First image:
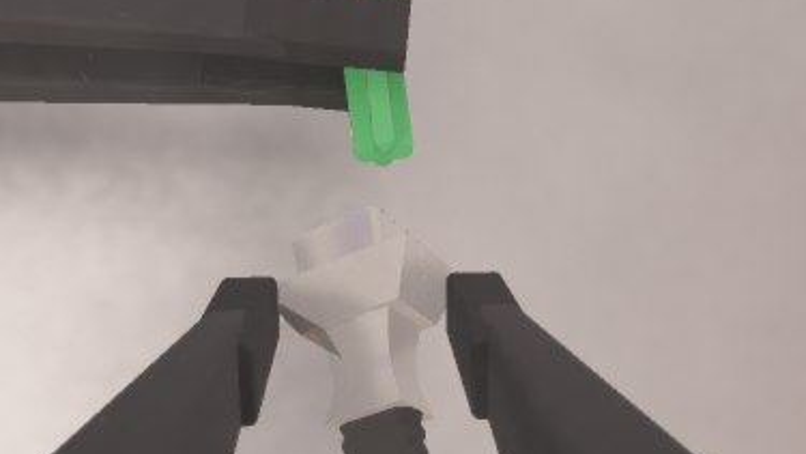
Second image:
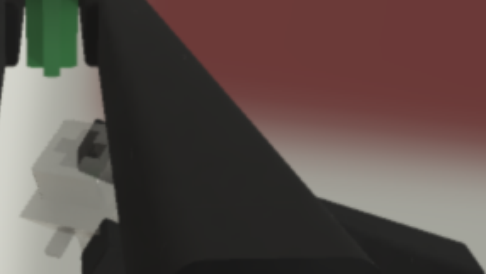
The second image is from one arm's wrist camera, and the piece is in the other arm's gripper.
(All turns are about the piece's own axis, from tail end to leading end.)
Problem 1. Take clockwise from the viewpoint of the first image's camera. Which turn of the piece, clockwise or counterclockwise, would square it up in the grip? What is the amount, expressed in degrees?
clockwise, 30 degrees

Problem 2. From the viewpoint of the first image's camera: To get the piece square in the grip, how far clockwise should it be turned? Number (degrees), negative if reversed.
30

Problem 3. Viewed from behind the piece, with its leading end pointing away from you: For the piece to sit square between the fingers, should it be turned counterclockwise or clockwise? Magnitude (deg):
clockwise, 30 degrees

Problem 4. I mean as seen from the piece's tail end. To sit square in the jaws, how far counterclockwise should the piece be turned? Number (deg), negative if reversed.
-30
